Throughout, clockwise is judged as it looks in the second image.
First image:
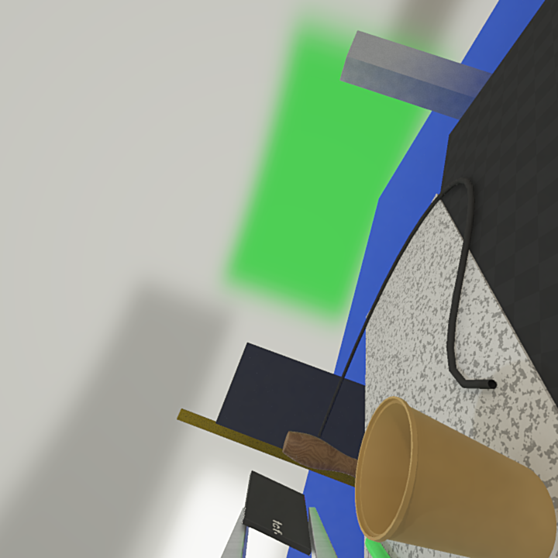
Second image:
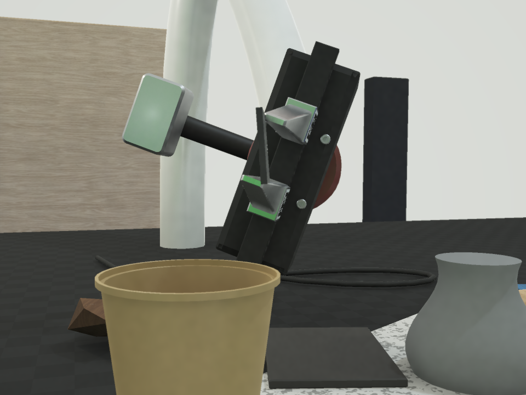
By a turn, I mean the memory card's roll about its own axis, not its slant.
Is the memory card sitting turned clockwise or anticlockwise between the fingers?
Anticlockwise
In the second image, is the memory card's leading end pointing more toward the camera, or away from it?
Toward
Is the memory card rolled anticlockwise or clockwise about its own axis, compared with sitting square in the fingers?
Anticlockwise
